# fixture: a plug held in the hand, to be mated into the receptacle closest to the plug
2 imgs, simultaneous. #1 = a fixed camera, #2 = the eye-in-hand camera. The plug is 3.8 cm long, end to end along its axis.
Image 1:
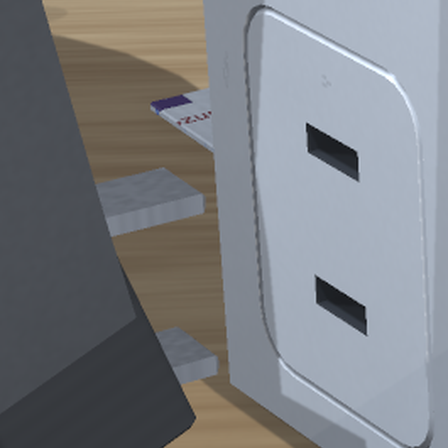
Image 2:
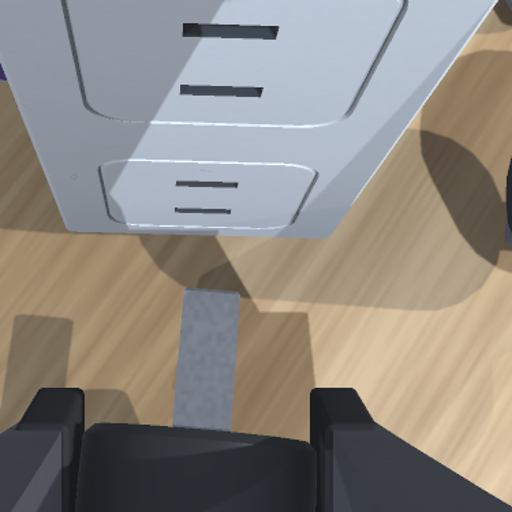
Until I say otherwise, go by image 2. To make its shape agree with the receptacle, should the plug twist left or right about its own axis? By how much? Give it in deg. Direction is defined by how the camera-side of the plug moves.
right, 2 degrees
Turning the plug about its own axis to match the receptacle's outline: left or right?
right
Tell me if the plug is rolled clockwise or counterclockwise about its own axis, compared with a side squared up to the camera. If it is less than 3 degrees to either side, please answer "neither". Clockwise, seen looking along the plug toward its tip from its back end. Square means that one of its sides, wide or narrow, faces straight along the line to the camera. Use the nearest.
neither
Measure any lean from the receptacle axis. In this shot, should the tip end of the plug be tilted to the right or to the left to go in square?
It should be tilted to the left.
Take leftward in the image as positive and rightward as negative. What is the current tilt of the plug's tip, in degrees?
-4°
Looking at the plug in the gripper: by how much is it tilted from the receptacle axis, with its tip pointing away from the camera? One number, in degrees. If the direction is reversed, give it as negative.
0
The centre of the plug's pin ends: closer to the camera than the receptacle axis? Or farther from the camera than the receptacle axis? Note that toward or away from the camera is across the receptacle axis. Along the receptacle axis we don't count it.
closer
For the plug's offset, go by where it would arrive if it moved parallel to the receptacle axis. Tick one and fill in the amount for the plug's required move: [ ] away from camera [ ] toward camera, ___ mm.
Away from camera, 0.7 mm
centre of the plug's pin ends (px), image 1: (195, 269)
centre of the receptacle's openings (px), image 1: (336, 229)
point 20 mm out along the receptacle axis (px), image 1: (97, 302)
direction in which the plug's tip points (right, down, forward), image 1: [0.81, -0.22, 0.55]
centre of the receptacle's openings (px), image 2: (204, 198)
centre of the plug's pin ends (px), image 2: (211, 299)
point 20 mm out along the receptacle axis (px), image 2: (201, 364)
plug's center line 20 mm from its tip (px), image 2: (197, 478)
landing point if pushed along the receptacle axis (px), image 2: (213, 196)
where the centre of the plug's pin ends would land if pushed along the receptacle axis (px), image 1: (343, 224)
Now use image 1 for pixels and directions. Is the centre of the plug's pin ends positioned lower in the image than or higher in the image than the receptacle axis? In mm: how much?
higher, 0.2 mm
